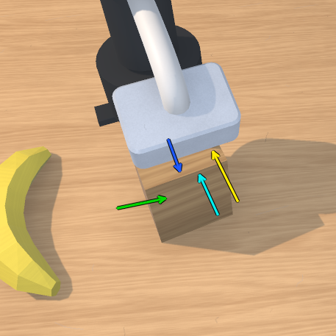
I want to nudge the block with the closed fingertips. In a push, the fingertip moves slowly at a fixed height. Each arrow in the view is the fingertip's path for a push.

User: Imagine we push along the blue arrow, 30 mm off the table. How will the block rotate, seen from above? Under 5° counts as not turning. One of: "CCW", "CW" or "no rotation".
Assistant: no rotation
